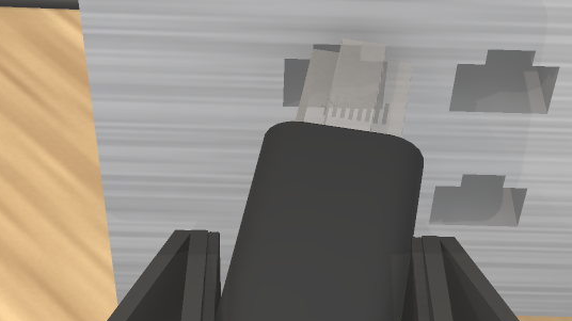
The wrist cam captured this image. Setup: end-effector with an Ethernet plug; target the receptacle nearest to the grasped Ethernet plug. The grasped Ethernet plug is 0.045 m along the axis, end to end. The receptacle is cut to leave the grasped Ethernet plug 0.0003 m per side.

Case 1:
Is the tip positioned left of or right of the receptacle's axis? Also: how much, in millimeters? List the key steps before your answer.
Tip at (361, 75), receptacle at (334, 84)
Gap along the axis ≈ 2.4 mm
Pushed straight in, it lands at (360, 63)
Its miss has a component of 26.9 px right
Scale that way ≈ 8.38 px/mm
Offset = 26.9 / 8.38 = 3.2 mm
Answer: right, 3.2 mm
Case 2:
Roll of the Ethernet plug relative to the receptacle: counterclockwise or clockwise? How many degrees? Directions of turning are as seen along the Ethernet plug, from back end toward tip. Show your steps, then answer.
Across its tip, its midline runs from (312, 68) to (410, 82)
Matched to the receptacle, that would run from (312, 68) to (410, 82)
So it's rolled about 0°
Answer: 0°
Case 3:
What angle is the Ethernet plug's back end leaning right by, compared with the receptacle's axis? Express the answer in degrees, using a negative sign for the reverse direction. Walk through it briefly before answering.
Tip at (361, 75)
30 mm back along its center line: (320, 276)
If it were straight, that would be at (372, 264)
The difference has a component of 53.5 px left
At about 9.99 px/mm, that's 53.5 / 9.99 = 5.4 mm
Its back end leans asin(5.4 / 30) = 10° that way, so its tip points right
Answer: -10
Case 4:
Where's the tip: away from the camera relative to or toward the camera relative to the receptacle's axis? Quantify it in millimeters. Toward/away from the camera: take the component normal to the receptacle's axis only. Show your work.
Tip at (361, 75), receptacle at (334, 84)
Gap along the axis ≈ 2.4 mm
Pushed straight in, it lands at (360, 63)
Its miss has a component of 19.7 px toward the camera
Scale that way ≈ 6.71 px/mm
Offset = 19.7 / 6.71 = 2.9 mm
Answer: toward, 2.9 mm
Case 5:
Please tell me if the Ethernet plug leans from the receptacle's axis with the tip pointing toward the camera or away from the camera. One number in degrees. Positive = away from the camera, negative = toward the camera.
-4
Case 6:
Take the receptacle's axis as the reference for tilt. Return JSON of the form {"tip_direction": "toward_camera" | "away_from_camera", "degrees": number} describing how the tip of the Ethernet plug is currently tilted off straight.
{"tip_direction": "toward_camera", "degrees": 4}
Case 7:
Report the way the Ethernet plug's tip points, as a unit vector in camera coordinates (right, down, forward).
[0.17, -0.79, 0.59]
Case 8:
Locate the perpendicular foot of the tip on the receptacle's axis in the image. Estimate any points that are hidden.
(334, 97)
